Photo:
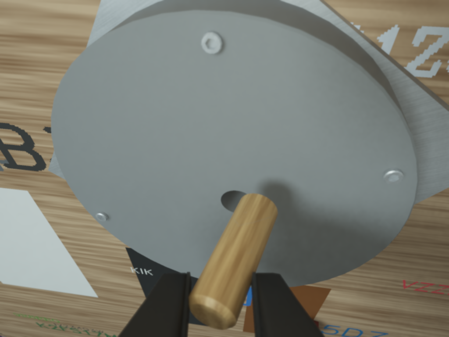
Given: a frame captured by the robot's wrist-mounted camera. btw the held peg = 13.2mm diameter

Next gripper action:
Tilt the held peg's tail end 11.6° to the right and 2.1° further from the camera, pivoting on its tip. Move the held peg 8 mm to the left and 15 mm further from the camera. Then slide it straight in.
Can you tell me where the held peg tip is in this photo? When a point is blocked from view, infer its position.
(259, 205)
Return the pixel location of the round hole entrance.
(237, 202)
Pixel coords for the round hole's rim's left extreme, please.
(220, 199)
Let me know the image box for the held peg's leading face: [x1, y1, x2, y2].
[245, 193, 274, 217]
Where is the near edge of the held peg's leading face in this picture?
(262, 195)
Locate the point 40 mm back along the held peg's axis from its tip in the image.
(209, 316)
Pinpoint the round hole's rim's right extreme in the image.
(253, 205)
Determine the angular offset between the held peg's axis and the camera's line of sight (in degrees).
47.3°
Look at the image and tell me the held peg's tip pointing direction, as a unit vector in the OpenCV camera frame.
[0.39, -0.58, 0.71]
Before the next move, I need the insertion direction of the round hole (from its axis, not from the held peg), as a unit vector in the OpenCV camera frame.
[0.20, -0.66, 0.73]
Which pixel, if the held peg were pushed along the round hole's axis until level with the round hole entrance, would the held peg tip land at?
(263, 180)
